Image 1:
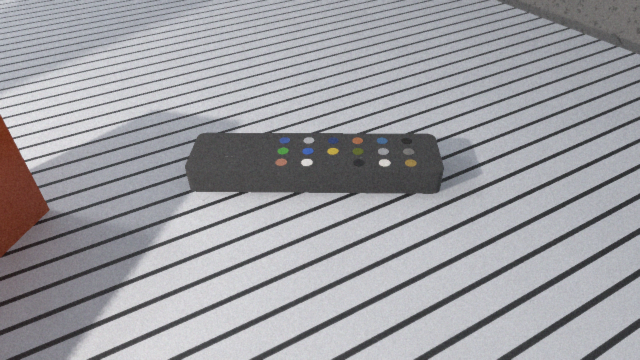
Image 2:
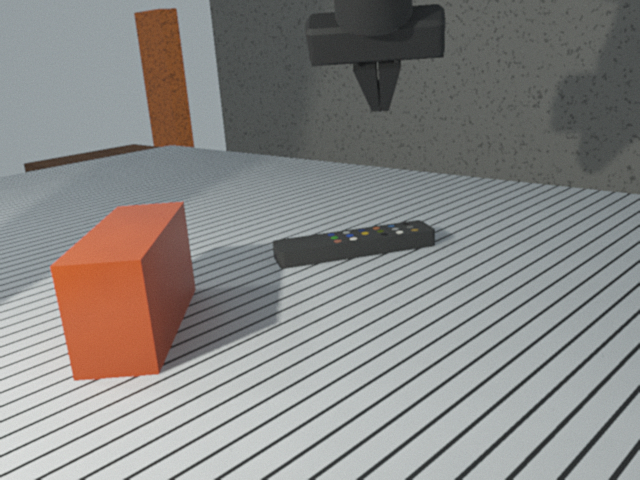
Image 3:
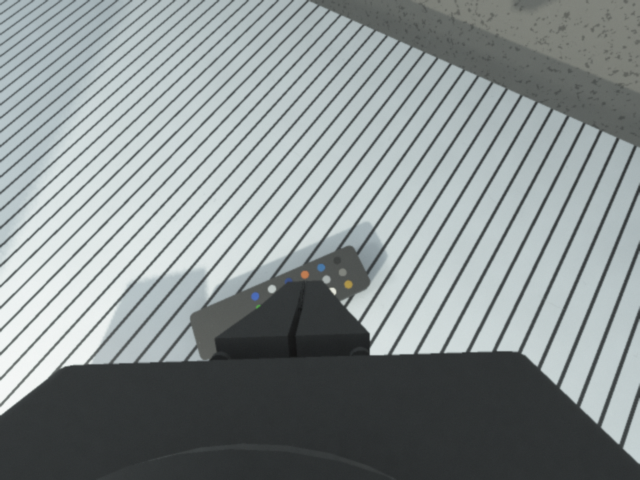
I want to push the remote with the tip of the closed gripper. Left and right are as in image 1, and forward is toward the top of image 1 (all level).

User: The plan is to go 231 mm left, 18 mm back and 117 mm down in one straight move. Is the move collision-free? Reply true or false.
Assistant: false
